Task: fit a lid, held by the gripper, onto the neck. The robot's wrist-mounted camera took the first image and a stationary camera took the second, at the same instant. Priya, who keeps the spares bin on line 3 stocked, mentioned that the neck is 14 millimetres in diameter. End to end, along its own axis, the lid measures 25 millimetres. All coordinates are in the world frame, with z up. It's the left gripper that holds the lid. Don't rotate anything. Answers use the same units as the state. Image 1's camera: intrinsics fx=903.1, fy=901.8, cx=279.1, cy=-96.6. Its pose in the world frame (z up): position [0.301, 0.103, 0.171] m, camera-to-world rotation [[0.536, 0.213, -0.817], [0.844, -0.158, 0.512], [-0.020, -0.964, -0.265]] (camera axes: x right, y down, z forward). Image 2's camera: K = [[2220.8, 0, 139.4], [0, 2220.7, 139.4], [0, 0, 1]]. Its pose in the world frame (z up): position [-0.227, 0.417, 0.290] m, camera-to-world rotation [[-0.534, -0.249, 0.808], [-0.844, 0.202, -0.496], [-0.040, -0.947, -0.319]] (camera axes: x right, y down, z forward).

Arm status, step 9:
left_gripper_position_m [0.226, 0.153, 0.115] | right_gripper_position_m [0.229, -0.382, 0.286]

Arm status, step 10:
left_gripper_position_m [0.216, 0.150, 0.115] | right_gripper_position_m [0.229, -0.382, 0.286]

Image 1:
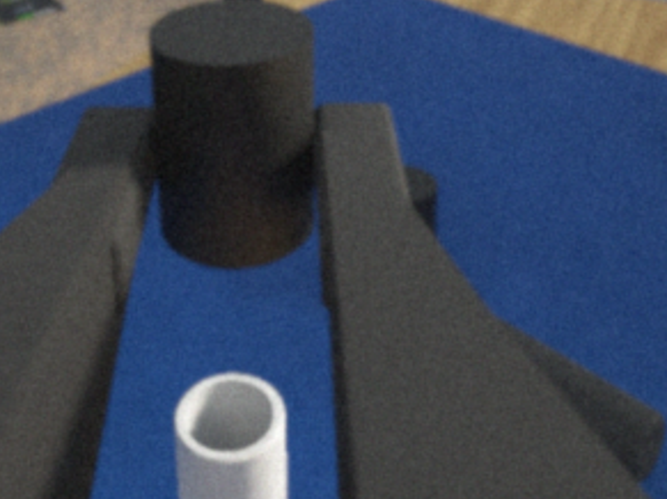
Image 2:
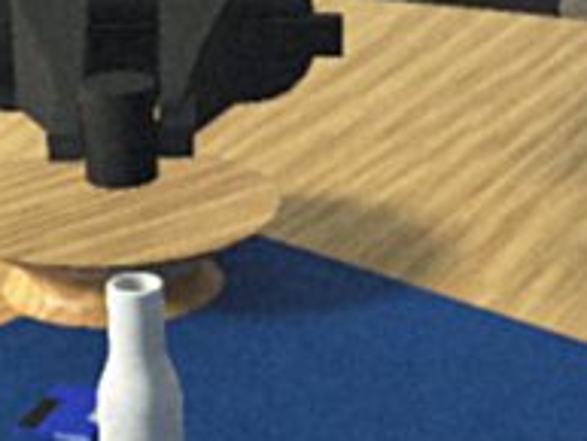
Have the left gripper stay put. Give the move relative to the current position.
[0.000, 0.000, 0.000]
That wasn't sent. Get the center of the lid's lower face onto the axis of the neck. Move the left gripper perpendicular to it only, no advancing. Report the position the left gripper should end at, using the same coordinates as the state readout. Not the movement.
[0.215, 0.148, 0.115]
